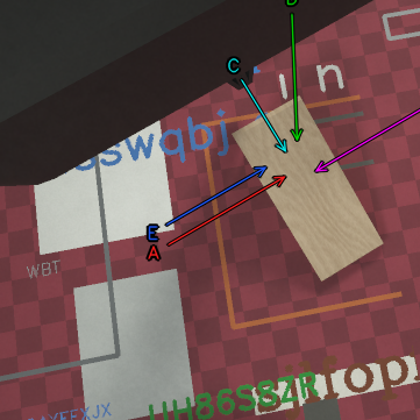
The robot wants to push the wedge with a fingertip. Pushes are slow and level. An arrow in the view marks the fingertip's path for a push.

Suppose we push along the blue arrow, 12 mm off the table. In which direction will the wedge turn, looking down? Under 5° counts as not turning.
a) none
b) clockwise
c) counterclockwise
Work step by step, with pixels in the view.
The push goes from (166, 224) to (265, 167).
In the view, it goes mostly right.
The center of mass is at (300, 176).
The push's line passes above the center of mass.
Pushing right, above the center of mass, turns it clockwise.
Answer: b
